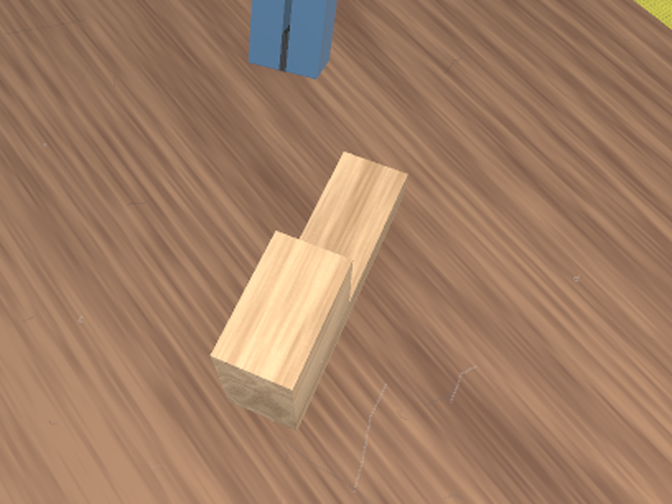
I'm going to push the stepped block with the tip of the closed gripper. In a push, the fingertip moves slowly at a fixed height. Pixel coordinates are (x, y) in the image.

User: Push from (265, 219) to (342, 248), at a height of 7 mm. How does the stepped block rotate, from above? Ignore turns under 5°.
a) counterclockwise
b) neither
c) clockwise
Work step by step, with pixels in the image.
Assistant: In the image, it goes mostly right.
The center of mass is at (305, 302). Projected to the push's height, it's at (306, 317).
The push's line passes above the center of mass.
Pushing right, above the center of mass, turns it clockwise.
Answer: c
